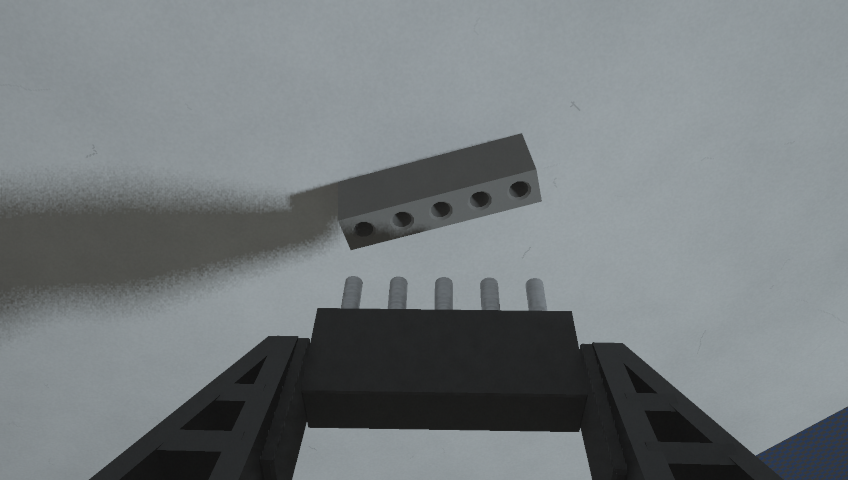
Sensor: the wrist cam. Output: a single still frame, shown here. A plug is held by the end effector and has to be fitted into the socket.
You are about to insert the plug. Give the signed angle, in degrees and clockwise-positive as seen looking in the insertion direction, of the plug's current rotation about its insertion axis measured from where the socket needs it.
+14°
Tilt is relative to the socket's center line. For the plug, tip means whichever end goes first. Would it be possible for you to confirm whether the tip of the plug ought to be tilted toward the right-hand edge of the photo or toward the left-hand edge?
It ought to be tilted toward the left-hand edge.
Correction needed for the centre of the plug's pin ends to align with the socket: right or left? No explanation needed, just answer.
right
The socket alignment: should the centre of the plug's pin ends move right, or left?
right
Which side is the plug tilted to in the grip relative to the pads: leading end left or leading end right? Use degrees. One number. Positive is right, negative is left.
-1
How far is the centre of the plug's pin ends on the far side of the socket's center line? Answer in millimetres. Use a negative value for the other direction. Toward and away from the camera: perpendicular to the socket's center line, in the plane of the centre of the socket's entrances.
0.5
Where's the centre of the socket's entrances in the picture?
[440, 211]
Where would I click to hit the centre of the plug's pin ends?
[443, 283]
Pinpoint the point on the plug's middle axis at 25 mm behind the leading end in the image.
[443, 399]
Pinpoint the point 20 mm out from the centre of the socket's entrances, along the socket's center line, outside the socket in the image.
[453, 279]
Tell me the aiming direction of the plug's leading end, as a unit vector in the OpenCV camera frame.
[0.02, -0.64, 0.77]
